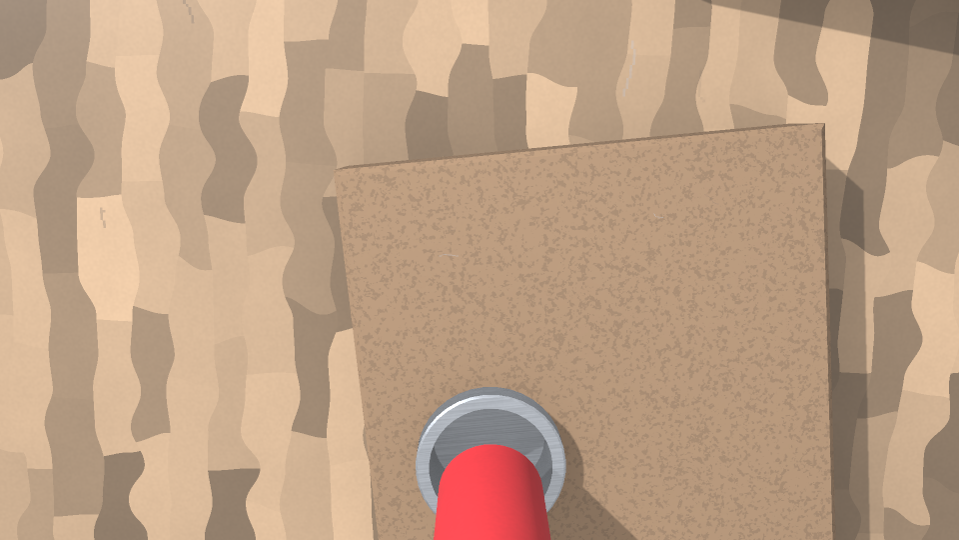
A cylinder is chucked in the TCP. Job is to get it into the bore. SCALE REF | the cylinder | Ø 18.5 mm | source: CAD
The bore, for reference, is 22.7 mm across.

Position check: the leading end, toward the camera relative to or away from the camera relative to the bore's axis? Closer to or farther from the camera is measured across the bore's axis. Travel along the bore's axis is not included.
Away

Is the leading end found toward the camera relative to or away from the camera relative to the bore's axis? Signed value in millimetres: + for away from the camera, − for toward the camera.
1.9

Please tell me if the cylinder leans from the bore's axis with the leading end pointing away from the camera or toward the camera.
Toward

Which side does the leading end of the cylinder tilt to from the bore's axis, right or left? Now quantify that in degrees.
Right, 1°
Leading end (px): (490, 493)
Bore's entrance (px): (490, 468)
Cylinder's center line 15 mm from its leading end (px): (491, 537)
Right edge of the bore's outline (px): (552, 464)
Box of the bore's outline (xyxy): [429, 408, 552, 525]
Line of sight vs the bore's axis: 23°
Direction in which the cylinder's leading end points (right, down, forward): [0.00, -0.21, 0.98]
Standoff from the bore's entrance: 6.6 mm
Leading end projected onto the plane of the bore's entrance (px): (489, 477)
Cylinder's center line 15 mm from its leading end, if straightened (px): (493, 533)
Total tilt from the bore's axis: 3°
